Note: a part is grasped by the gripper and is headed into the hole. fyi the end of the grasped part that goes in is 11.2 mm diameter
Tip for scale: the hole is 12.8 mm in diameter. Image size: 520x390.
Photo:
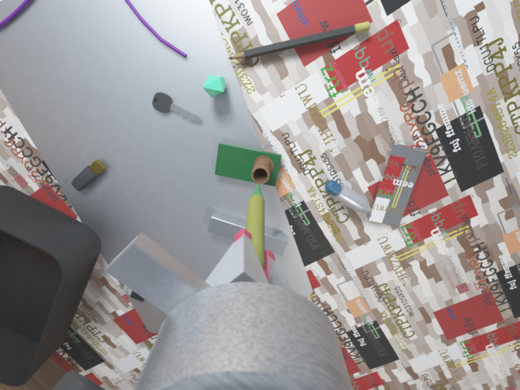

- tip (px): (257,184)
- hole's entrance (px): (260,175)
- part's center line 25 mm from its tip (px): (257,195)
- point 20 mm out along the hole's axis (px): (258,181)

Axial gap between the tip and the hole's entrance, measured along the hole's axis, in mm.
Can't tell exactly from this far: probably 0 to 10 mm. A closer look would settle it.
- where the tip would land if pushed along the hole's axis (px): (258,184)

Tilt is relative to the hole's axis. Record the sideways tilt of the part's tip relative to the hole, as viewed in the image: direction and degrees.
Left, 5°

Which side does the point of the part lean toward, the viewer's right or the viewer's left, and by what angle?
The viewer's left, 5°

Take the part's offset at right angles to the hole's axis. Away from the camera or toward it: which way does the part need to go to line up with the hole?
toward

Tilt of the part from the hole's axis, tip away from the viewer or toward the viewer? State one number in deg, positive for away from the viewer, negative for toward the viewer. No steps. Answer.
-2

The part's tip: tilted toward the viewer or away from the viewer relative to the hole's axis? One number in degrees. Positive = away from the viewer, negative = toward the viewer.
-2
